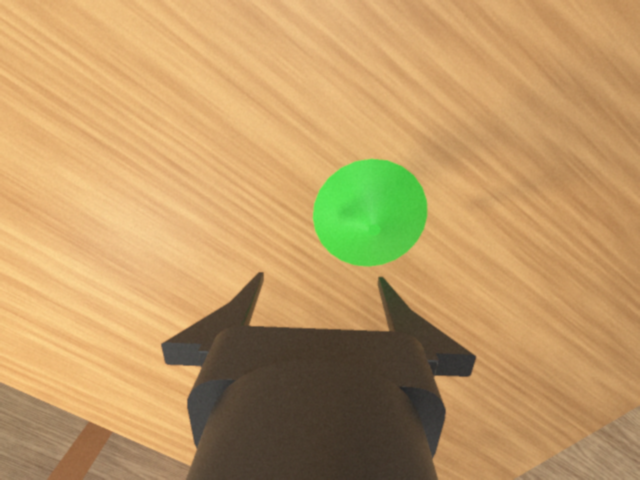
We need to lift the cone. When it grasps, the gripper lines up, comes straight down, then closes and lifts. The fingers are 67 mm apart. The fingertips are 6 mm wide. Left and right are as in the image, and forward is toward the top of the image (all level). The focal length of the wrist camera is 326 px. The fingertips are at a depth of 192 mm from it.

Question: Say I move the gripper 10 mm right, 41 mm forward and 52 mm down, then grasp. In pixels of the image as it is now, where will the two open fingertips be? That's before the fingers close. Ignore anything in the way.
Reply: [288, 185] and [386, 189]

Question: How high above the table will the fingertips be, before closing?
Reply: 7 mm

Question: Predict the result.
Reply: A finger hits the cone on the way in.

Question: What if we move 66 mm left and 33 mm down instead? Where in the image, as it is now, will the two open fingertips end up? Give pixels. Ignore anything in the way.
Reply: [177, 249] and [274, 253]

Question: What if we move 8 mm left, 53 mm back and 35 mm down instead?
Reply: [267, 313] and [355, 316]

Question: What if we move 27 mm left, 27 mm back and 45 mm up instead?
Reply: [197, 368] and [332, 373]

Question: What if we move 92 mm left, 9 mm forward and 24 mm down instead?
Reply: [129, 243] and [231, 247]

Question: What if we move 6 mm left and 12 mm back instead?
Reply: [254, 293] and [365, 297]

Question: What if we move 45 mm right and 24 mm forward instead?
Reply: [341, 239] and [462, 243]
